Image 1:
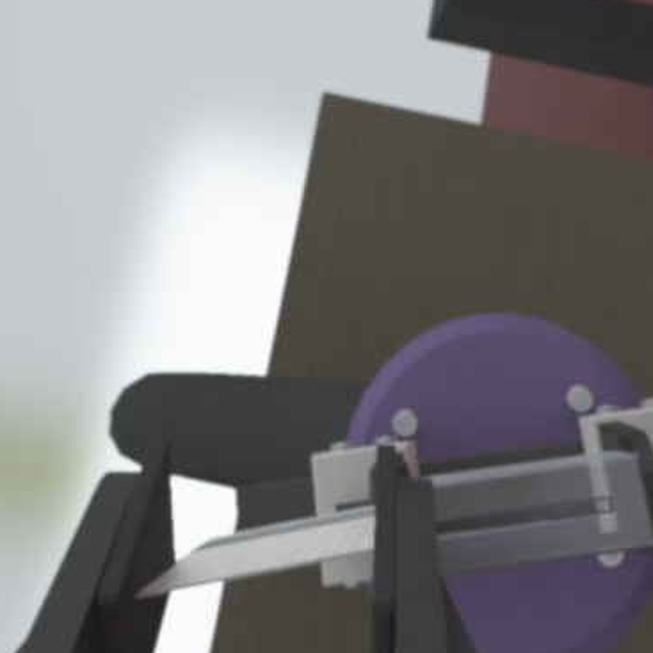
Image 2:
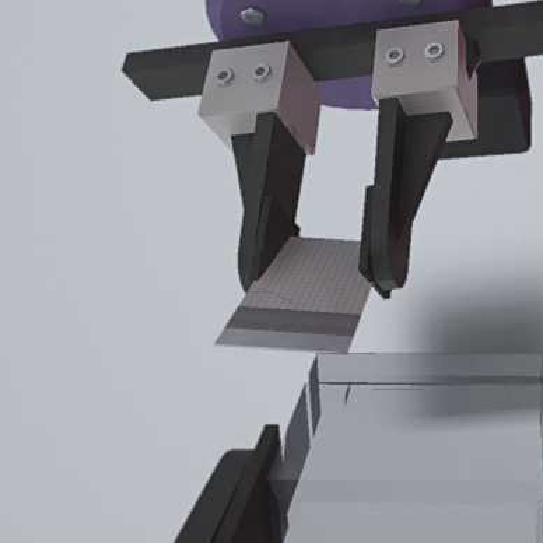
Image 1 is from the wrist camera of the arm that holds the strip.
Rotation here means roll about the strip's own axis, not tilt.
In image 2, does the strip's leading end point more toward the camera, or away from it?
Toward
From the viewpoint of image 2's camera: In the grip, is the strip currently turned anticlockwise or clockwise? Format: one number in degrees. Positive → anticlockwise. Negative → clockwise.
-11.5
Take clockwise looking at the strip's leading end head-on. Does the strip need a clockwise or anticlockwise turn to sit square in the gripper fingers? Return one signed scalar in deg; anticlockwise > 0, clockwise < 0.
11.5
